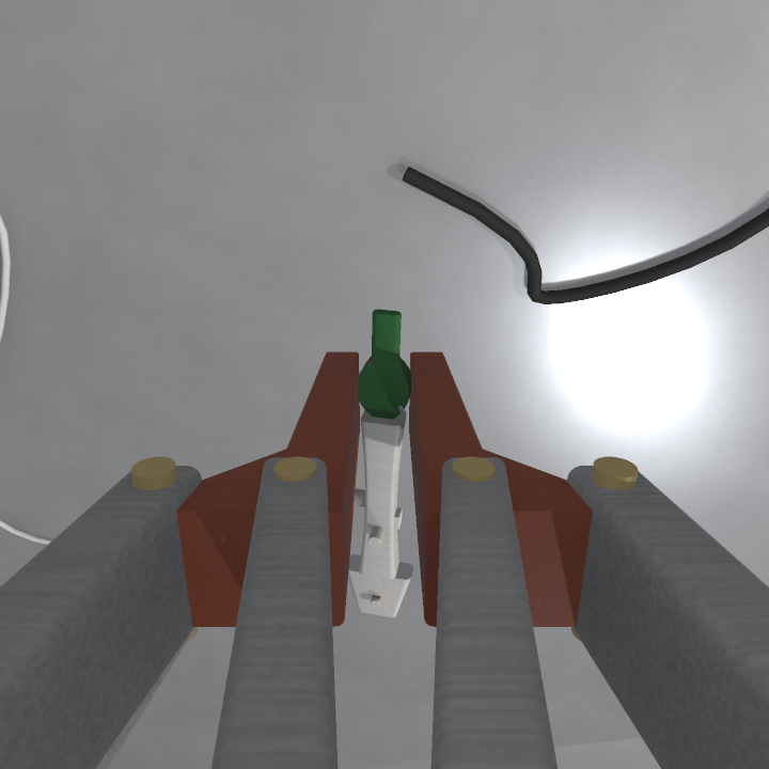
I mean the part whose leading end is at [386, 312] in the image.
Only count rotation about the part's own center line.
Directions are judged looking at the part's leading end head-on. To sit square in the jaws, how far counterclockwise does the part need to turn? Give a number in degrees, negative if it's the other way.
12
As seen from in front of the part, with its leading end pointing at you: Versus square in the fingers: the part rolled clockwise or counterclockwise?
Clockwise
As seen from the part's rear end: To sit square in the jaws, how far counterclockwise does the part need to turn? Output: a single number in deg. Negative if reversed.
-12
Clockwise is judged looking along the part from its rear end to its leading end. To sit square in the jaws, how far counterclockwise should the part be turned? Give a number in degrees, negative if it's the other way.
-12
